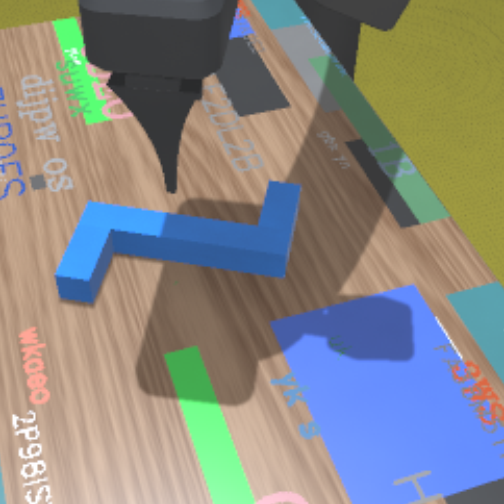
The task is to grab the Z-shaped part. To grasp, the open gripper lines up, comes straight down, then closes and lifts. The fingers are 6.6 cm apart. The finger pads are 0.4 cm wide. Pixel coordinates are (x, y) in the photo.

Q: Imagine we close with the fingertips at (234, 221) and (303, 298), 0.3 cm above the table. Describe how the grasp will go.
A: It's held firmly, and lifts cleanly.
